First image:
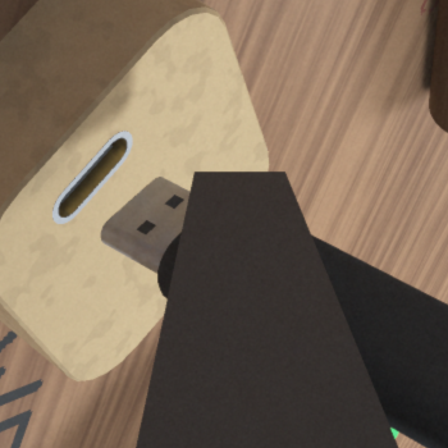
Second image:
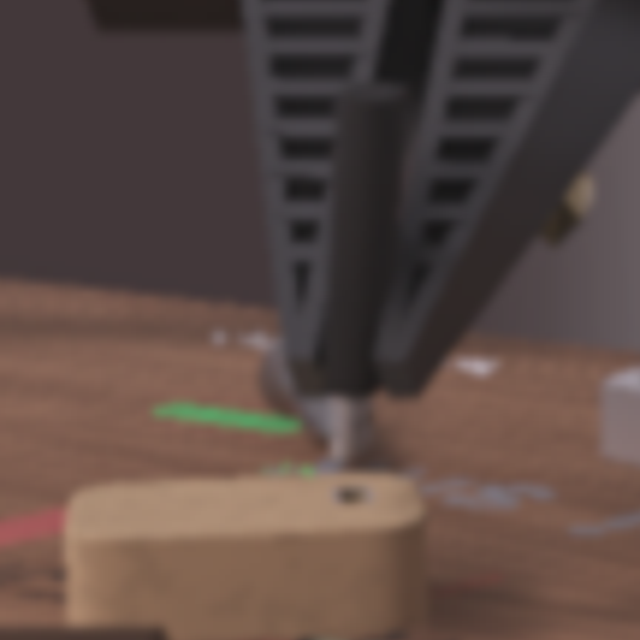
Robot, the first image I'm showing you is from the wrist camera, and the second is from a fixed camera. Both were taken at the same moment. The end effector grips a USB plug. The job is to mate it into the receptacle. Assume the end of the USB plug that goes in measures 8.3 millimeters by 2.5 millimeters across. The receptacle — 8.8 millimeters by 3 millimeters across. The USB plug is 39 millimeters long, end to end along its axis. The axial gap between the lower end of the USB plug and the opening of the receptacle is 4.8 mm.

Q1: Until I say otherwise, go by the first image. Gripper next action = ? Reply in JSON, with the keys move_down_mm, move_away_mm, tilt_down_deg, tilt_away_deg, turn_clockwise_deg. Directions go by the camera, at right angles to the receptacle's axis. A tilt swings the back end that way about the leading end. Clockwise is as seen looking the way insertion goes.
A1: {"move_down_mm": -0.2, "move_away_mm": 0.1, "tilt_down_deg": 7, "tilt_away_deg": 3, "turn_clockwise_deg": -20}
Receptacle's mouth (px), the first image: x=92, y=177
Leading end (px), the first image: x=131, y=208
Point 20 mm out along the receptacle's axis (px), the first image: x=269, y=306
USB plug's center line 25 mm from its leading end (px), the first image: x=383, y=345
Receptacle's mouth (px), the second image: x=352, y=495
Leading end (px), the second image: x=352, y=450
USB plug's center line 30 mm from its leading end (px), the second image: x=367, y=178
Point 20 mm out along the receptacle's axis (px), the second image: x=349, y=311
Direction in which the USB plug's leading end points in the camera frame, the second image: [-0.08, 0.98, 0.16]
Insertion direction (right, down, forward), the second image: [0.01, 1.00, 0.08]
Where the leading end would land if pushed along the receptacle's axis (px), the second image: x=353, y=494
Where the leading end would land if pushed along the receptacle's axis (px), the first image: x=90, y=179

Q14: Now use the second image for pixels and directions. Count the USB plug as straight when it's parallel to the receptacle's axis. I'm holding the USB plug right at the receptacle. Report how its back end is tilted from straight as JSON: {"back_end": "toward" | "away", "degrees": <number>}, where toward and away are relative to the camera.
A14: {"back_end": "toward", "degrees": 6}

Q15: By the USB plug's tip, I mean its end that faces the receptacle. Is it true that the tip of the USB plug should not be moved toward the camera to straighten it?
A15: No

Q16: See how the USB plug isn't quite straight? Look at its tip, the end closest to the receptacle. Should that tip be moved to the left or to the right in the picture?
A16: Right

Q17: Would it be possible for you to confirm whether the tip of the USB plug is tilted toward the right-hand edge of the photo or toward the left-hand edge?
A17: It is tilted toward the left-hand edge.
